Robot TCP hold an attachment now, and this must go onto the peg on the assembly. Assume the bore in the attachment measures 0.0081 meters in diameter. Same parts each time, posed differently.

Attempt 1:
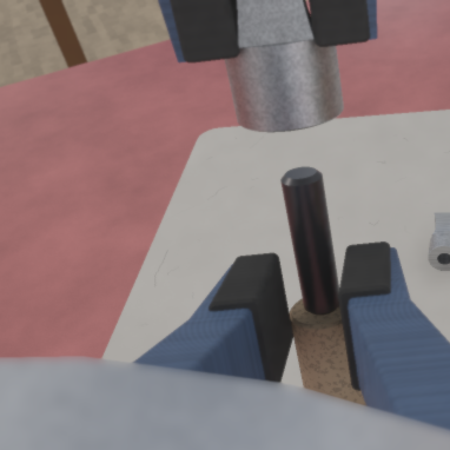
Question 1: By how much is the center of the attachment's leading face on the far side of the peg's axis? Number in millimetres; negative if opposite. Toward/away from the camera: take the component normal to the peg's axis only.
0.0
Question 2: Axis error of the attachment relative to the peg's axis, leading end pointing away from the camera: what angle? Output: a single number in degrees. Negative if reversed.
0
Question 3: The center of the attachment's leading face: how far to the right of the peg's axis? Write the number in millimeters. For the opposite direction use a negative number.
0.0
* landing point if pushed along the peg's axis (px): x=300, y=172

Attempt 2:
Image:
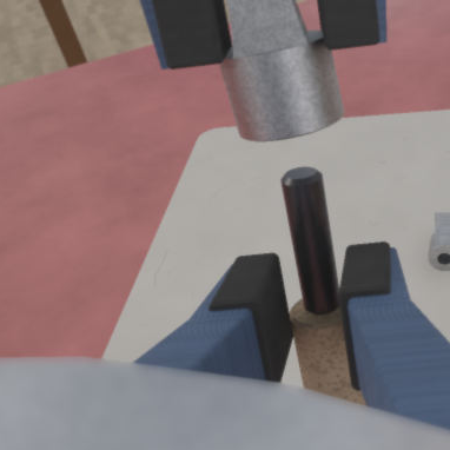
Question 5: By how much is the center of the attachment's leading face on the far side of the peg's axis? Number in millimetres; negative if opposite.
-1.4
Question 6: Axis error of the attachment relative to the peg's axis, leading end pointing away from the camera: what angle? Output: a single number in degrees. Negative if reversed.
-3
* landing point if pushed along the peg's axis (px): x=300, y=175

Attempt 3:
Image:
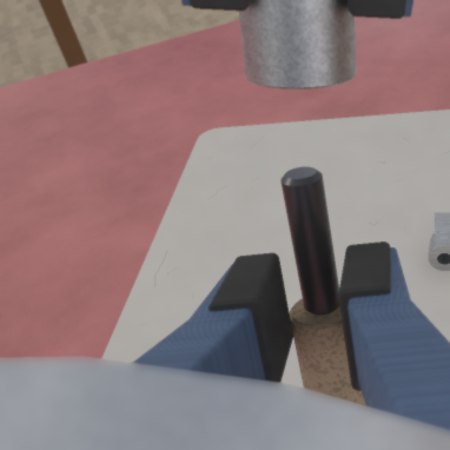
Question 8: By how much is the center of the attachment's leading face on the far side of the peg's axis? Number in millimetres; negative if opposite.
-0.8
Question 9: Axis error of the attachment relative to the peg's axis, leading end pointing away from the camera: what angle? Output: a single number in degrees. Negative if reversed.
-1
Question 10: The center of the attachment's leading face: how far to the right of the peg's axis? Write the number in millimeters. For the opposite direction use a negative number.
2.7
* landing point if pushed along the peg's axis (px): x=316, y=172

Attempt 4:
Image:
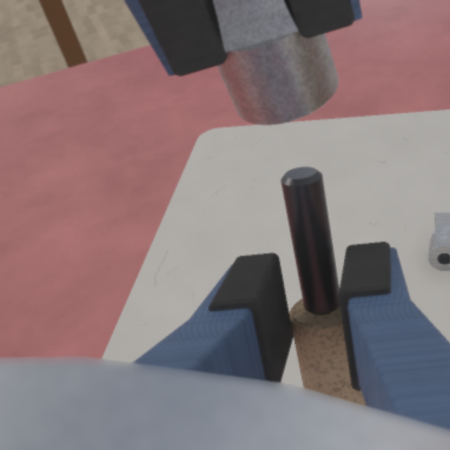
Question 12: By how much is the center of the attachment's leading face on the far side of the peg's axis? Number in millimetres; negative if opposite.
1.2
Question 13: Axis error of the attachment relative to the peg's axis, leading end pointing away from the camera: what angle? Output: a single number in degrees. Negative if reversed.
13
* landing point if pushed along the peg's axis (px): x=300, y=170

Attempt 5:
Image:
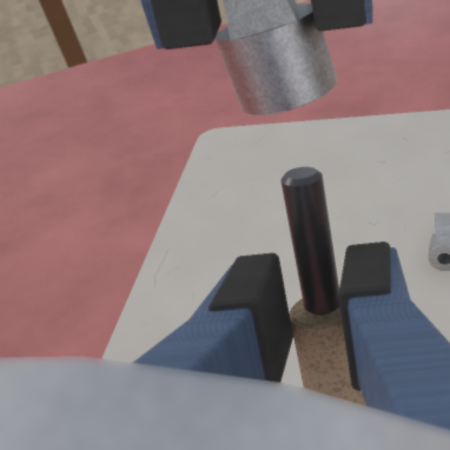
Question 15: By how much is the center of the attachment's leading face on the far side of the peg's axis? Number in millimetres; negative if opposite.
10.5
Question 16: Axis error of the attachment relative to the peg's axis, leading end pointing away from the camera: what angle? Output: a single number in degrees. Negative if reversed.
1
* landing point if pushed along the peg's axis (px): x=299, y=152

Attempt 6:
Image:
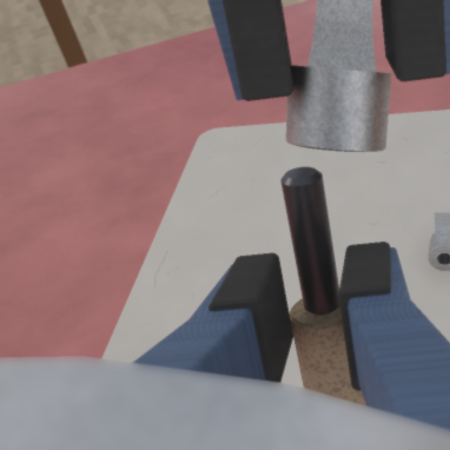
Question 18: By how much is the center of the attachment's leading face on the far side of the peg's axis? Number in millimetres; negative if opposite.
4.0
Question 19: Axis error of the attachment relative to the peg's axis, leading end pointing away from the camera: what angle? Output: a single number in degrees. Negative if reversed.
-12
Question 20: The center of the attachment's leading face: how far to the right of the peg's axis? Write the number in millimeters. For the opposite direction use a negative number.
7.0
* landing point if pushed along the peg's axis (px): x=338, y=159

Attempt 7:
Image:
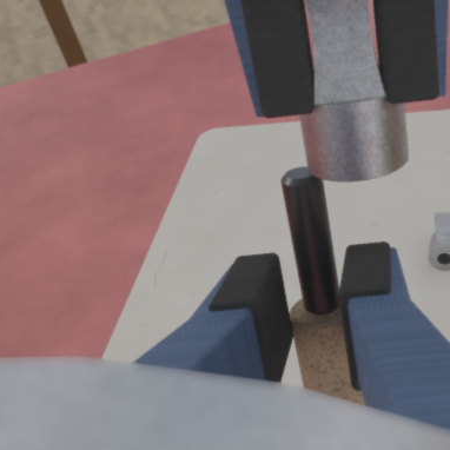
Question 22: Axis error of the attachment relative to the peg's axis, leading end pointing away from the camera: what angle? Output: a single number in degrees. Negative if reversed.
0
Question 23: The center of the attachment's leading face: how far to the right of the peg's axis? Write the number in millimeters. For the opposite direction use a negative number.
10.4
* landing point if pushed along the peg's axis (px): x=358, y=165

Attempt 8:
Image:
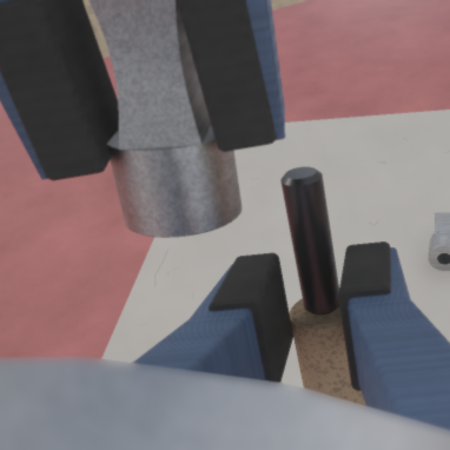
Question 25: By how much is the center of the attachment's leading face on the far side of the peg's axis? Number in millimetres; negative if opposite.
-12.1
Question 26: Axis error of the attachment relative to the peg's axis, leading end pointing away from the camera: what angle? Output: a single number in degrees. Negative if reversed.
-2
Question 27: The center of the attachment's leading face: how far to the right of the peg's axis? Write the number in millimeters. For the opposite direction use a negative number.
-20.1
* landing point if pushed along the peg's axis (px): x=186, y=220
